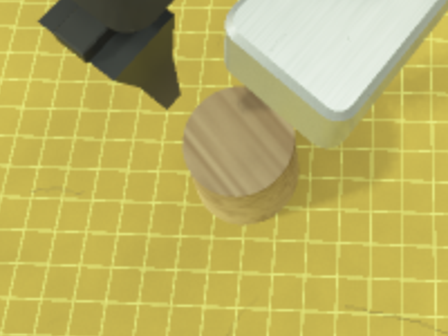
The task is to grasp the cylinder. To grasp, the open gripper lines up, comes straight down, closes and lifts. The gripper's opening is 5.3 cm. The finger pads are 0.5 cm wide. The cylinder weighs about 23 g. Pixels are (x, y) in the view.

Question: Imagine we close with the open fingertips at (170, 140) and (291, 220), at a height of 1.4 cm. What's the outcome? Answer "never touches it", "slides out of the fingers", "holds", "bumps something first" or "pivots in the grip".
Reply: holds
